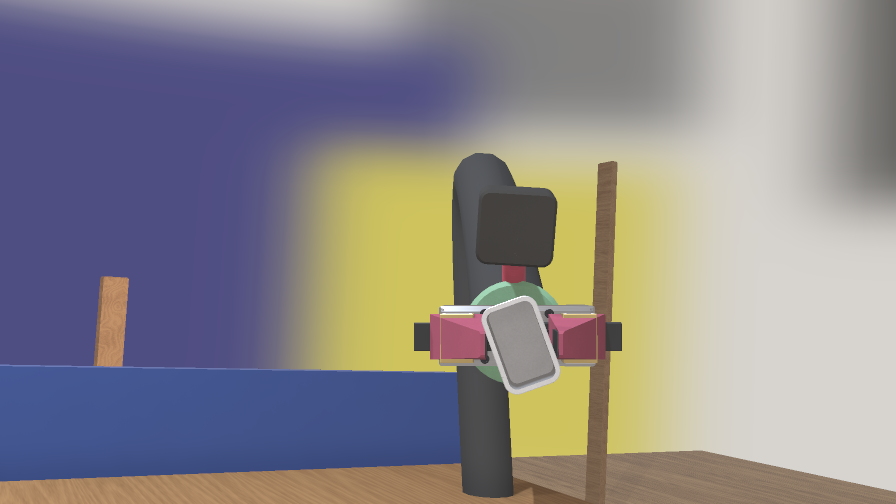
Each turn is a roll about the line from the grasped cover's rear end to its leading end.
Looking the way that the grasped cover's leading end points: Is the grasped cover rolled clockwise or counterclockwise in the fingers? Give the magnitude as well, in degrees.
clockwise, 20 deg

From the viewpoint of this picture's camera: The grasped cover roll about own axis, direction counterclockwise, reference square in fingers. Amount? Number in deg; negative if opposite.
20

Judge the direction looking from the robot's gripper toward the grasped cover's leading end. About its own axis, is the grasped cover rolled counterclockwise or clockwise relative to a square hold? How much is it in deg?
clockwise, 20 deg
